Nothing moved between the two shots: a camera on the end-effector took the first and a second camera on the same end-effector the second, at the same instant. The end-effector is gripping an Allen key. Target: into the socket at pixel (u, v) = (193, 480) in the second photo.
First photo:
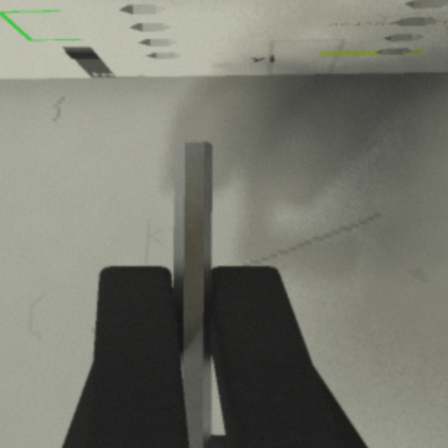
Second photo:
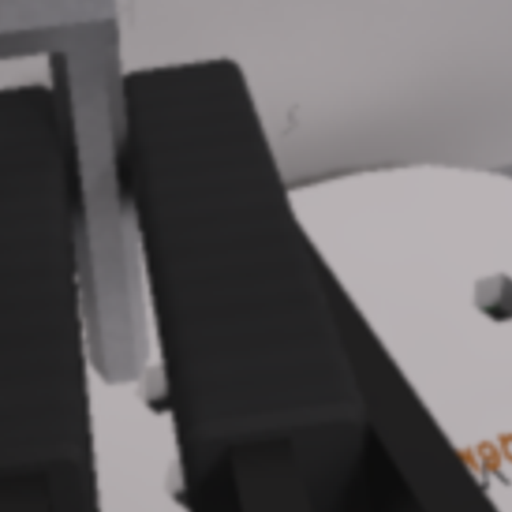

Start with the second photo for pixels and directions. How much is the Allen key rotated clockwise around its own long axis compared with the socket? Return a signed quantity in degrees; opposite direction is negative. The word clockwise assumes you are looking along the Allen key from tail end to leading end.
+8
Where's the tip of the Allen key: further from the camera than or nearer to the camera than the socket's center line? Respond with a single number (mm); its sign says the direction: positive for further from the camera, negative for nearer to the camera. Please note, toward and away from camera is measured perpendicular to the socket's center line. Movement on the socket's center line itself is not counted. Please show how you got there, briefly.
The second photo: leading end at (120, 361), socket at (193, 480)
The first photo: leading end at (193, 142), socket at (158, 42)
Let g be the gap along the axis, d the offset away from the second photo's camera, and s the offset to the right in the second photo
s ≈ -4.2 mm
In the second photo it looks 7.9 mm out along the axis: 0.5 g + 0.86 d + 0.03 s = 7.9
In the first photo it looks 11.4 mm out along the axis: 0.98 g + 0.21 d - 0.01 s = 11.4
Solving: g = 11.0 mm, d = 3.0 mm
=> +3.0
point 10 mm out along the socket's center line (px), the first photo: (158, 130)
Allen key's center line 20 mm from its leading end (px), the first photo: (192, 323)
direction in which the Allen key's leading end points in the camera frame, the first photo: [0.01, -0.98, 0.19]
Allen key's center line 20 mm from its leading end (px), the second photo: (97, 170)
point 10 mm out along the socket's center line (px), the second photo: (185, 400)
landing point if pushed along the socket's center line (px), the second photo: (132, 449)
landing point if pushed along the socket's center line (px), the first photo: (192, 48)
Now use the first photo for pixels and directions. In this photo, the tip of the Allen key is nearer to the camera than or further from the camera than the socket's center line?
further
